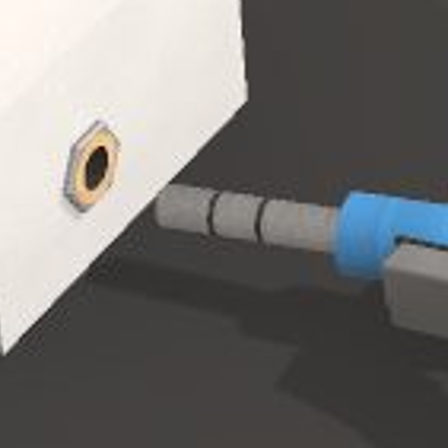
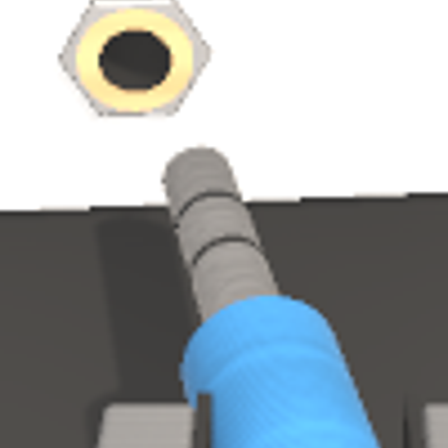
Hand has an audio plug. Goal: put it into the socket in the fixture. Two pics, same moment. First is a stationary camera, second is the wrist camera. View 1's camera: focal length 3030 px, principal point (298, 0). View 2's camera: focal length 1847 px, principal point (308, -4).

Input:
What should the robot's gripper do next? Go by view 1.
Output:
Swing the audio plug's back end 8° toward the bottom of the picture and 4° nearer to the camera, pivoting on its tip. Shift the audio plug 2.2 mm toward the top of the picture and 9.0 mm nearer to the camera. Then slide it straight in.
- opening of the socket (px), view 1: (95, 168)
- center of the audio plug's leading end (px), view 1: (159, 204)
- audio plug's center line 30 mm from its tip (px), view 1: (350, 233)
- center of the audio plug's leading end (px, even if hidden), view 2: (195, 172)
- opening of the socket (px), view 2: (135, 60)
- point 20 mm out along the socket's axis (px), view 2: (133, 180)
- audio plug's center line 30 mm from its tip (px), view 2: (259, 363)
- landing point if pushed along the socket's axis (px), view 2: (194, 131)
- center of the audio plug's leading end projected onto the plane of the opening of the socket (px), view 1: (119, 191)
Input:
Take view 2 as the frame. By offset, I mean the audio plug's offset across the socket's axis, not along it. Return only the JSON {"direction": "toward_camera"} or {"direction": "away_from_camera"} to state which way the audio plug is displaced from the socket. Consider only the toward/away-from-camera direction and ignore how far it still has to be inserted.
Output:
{"direction": "away_from_camera"}
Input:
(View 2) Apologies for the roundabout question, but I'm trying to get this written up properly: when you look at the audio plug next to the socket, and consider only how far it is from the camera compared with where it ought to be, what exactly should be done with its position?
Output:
Move it closer to the camera
